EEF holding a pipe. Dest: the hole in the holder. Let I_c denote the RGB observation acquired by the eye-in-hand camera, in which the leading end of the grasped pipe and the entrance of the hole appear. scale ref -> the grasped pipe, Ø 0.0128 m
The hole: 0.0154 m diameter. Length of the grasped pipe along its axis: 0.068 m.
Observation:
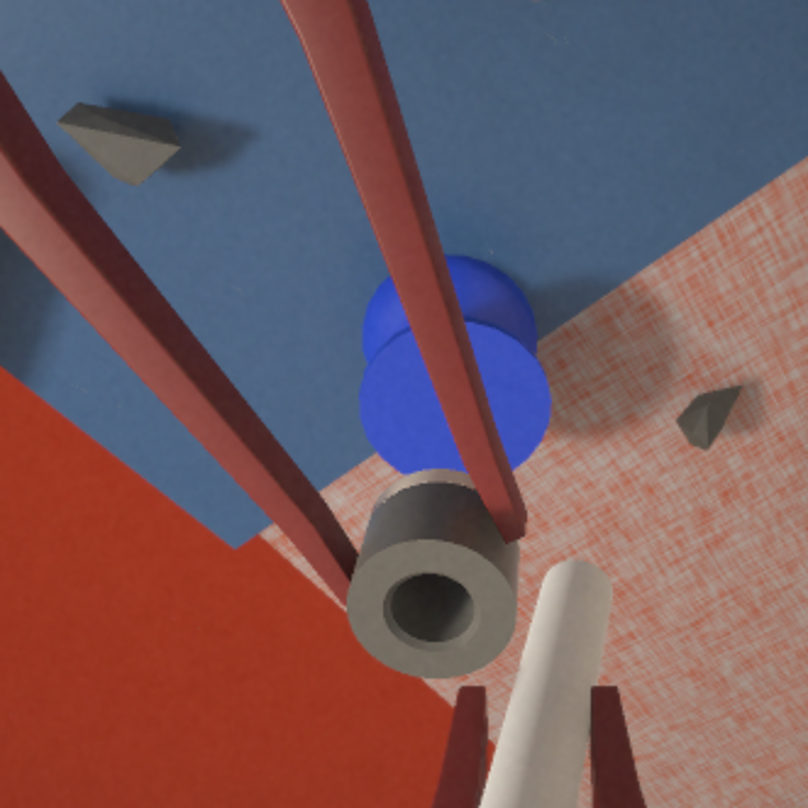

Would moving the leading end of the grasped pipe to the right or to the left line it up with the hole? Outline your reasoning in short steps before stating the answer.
Tip at [577, 590], hole at [432, 612]
Gap along the axis ≈ 1.1 mm
Pushed straight in, it lands at [577, 587]
Its miss has a component of 143.4 px to the right
Scale that way ≈ 5.52 px/mm
Offset = 143.4 / 5.52 = 26.0 mm
=> left
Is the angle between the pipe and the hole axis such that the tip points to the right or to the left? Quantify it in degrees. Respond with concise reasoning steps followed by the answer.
Tip at [577, 590]
50 mm back along its center line: [533, 784]
If it were straight, that would be at [585, 789]
The difference has a component of 51.8 px to the left
At about 7.16 px/mm, that's 51.8 / 7.16 = 7.2 mm
Its rear end leans asin(7.2 / 50) = 8° that way, so its tip points to the right
=> 8 degrees right
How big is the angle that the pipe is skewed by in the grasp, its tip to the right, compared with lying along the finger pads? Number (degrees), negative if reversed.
9
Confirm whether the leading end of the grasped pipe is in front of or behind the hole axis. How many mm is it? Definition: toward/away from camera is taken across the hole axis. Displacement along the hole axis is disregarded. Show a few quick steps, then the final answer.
Tip at [577, 590], hole at [432, 612]
Gap along the axis ≈ 1.1 mm
Pushed straight in, it lands at [577, 587]
Its miss has a component of 35.0 px toward the viewer
Scale that way ≈ 4.55 px/mm
Offset = 35.0 / 4.55 = 7.7 mm
=> 7.7 mm in front
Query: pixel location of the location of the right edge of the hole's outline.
[474, 615]
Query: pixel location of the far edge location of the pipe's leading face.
[574, 619]
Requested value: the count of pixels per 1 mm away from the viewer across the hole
4.5
